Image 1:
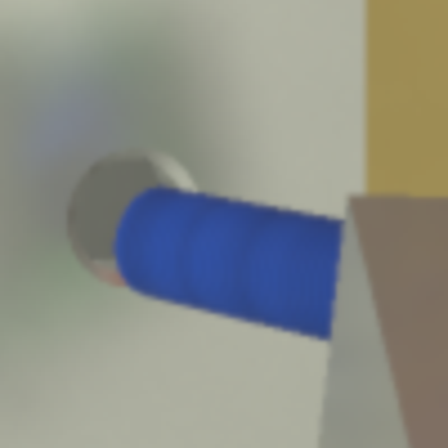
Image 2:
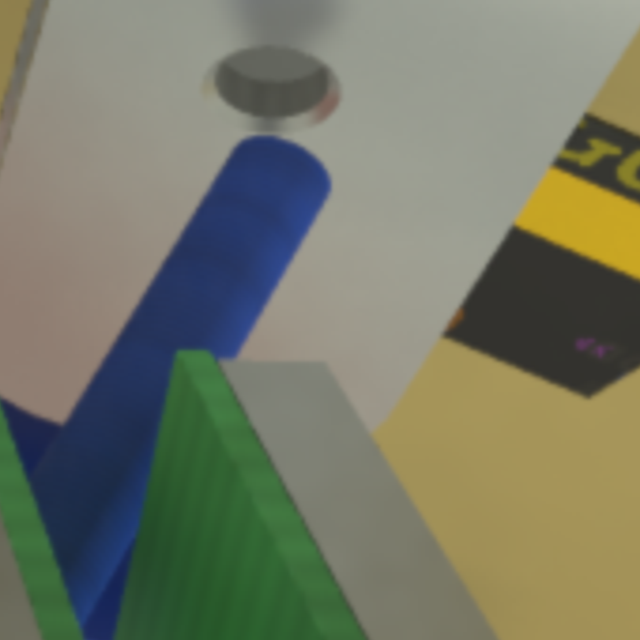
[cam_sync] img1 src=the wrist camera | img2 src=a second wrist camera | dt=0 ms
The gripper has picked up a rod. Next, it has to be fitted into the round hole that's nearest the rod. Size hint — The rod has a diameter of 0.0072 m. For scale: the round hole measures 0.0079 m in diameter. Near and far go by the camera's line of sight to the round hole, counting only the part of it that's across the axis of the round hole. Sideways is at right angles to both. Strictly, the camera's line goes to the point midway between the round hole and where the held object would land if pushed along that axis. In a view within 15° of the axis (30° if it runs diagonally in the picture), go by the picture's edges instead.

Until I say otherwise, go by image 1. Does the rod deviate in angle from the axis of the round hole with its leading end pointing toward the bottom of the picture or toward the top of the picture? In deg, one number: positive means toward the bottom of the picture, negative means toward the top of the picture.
11

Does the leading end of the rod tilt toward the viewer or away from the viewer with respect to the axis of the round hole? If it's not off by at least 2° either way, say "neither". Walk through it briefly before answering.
Leading end at (158, 242)
10 mm back along its center line: (263, 264)
If it were straight, that would be at (217, 276)
The difference has a component of 38.0 px away from the viewer
At about 14.98 px/mm, that's 38.0 / 14.98 = 2.5 mm
Its back end leans asin(2.5 / 10) = 14° that way, so its leading end points toward the viewer
Answer: toward

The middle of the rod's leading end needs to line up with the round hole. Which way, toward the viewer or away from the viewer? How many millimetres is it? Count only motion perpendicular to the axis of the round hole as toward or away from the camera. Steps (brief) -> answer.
Image 1: leading end at (158, 242), round hole at (134, 217)
Image 2: leading end at (280, 172), round hole at (270, 91)
Let g be the gap along the axis, d the offset away from image 1's camera, and s the offset downward in image 1
s ≈ 0.6 mm
In image 1 it looks 2.1 mm out along the axis: 0.4 g + 0.92 d = 2.1
In image 2 it looks 5.8 mm out along the axis: 0.73 g - 0.47 d - 0.49 s = 5.8
Solving: g = 7.7 mm, d = -1.1 mm
Answer: away, 1.1 mm
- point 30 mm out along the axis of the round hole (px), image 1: (321, 324)
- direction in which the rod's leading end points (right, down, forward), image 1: [-0.56, -0.04, 0.83]
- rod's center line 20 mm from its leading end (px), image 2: (161, 372)
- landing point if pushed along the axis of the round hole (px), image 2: (286, 94)
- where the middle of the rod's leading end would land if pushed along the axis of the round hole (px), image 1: (118, 218)

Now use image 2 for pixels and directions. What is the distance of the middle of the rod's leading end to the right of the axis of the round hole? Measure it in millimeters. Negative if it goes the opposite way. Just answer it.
1.1
